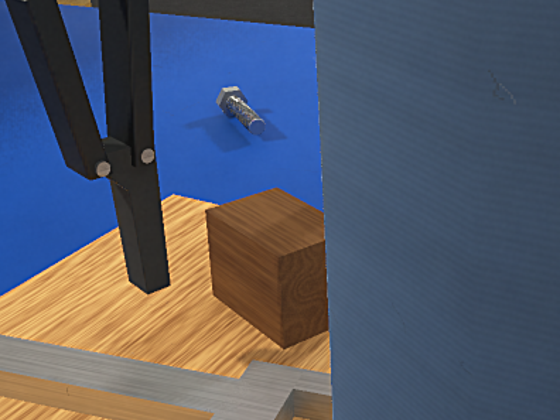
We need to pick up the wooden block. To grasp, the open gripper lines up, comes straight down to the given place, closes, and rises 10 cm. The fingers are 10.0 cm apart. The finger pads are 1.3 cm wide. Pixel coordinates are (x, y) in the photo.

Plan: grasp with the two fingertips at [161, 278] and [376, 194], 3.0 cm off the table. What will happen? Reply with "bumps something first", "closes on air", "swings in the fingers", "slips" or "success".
success
